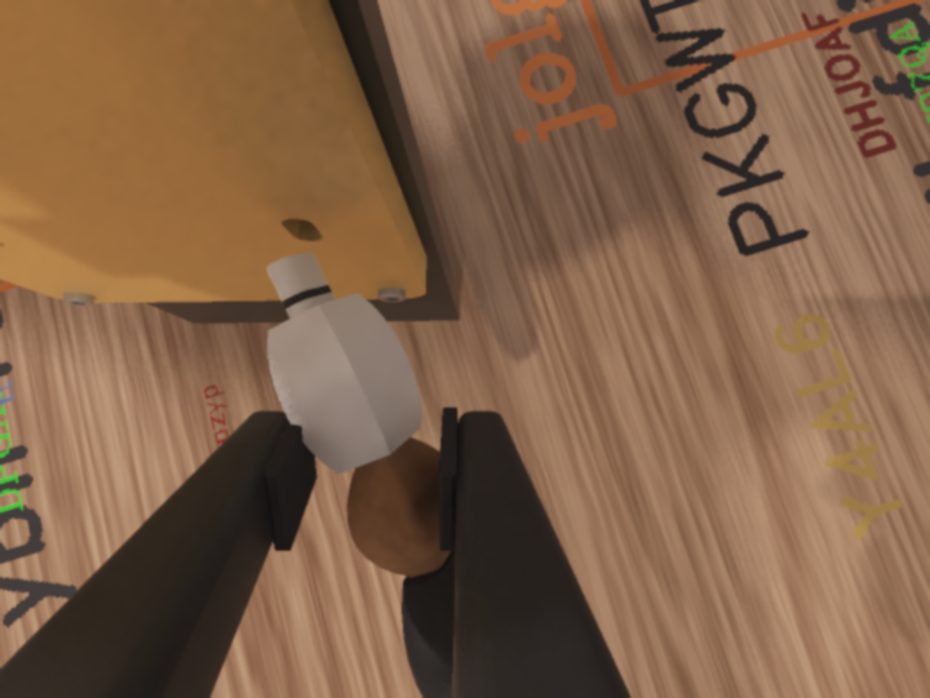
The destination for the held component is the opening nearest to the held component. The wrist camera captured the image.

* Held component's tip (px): (290, 260)
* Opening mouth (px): (303, 230)
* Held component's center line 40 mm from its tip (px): (435, 563)
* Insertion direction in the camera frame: [0.00, -0.99, 0.16]
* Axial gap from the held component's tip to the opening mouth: 3.9 mm
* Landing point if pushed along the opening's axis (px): (291, 227)
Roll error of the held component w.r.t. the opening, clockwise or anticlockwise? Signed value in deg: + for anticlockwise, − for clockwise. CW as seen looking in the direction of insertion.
19.4
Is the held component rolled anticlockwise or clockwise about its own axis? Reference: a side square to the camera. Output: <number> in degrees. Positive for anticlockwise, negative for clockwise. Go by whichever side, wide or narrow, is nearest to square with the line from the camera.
31.7
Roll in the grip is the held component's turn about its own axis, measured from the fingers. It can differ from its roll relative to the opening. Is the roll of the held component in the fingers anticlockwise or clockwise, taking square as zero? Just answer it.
Anticlockwise
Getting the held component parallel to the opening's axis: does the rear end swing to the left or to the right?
Left
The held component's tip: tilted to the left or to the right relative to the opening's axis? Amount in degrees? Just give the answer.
Left, 27.5°
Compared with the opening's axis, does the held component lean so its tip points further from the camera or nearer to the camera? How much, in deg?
Nearer, 6.3°
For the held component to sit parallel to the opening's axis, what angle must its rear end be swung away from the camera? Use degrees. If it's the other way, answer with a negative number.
-6.3
